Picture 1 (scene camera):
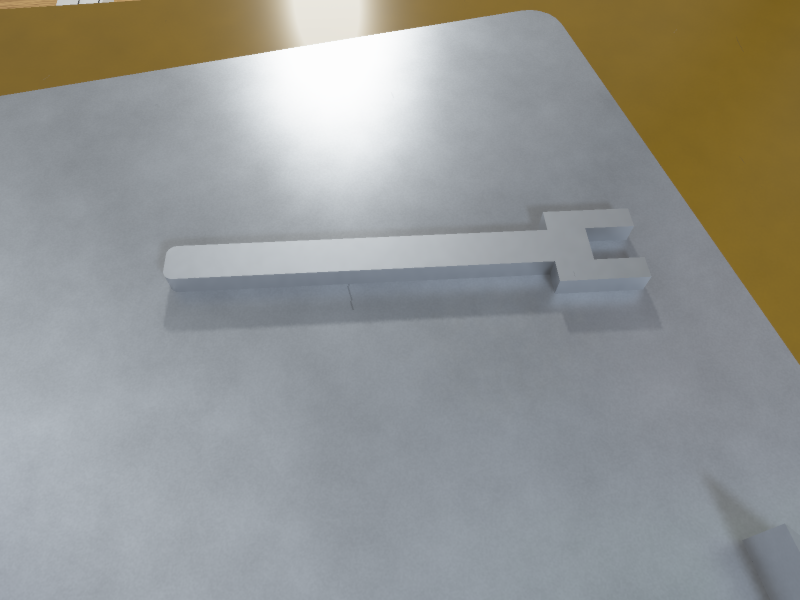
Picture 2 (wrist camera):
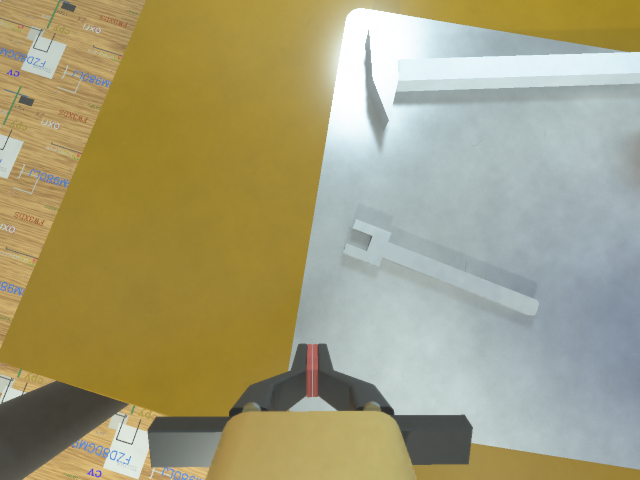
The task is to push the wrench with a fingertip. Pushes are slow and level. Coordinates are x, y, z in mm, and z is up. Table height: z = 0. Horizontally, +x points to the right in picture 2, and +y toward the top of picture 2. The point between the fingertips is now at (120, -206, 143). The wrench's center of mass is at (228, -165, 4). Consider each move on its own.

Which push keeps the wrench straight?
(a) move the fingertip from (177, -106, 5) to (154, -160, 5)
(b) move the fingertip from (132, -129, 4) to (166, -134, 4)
(b)
